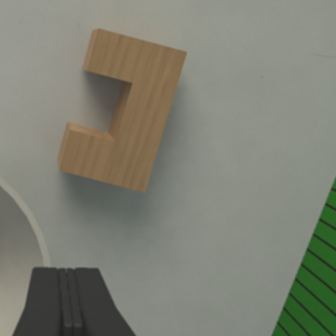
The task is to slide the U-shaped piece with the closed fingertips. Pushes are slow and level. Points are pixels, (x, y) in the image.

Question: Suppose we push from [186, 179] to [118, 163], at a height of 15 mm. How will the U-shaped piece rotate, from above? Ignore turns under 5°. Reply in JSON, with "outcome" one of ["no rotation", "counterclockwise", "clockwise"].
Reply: {"outcome": "clockwise"}
